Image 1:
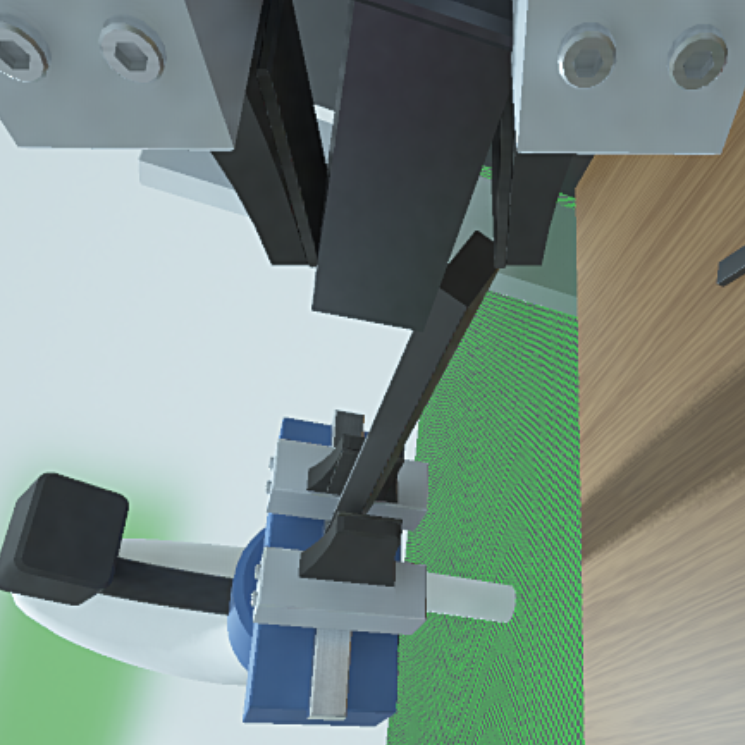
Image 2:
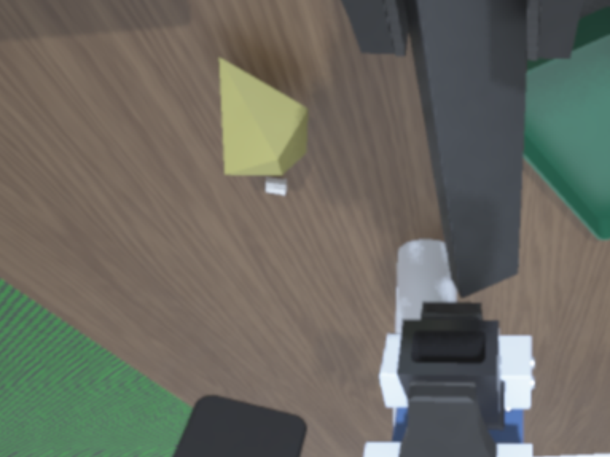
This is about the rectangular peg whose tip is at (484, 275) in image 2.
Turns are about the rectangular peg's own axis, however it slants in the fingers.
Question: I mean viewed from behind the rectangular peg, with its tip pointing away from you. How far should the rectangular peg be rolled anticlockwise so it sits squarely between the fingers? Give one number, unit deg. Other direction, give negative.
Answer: -28
